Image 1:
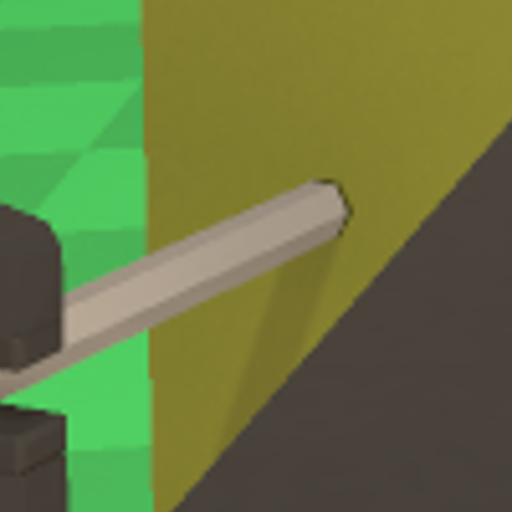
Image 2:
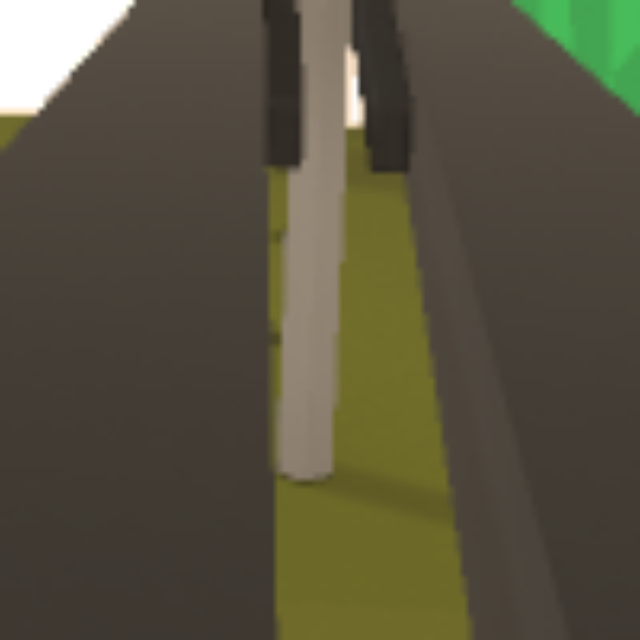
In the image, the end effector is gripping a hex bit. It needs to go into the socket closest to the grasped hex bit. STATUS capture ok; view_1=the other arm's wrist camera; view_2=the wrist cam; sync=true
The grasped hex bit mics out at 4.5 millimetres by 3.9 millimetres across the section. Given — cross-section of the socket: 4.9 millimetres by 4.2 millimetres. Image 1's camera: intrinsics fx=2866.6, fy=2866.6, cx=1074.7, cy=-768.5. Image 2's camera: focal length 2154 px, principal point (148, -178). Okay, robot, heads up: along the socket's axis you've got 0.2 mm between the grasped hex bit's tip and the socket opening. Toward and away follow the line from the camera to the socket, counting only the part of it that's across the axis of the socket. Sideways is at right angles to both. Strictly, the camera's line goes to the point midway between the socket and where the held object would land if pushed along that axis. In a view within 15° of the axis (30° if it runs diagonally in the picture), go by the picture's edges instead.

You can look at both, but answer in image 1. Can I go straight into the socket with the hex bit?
Yes. It's lined up and straight, so slide it straight in.
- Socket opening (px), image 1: (327, 208)
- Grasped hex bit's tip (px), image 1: (325, 208)
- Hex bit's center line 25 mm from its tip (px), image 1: (83, 322)
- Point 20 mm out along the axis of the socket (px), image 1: (138, 297)
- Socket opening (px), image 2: (304, 469)
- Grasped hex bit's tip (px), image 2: (304, 467)
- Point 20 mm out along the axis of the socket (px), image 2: (315, 215)
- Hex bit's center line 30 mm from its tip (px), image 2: (320, 81)
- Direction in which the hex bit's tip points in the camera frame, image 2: [-0.02, 0.97, 0.22]
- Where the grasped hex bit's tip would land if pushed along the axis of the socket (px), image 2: (304, 469)
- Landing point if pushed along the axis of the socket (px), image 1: (326, 207)
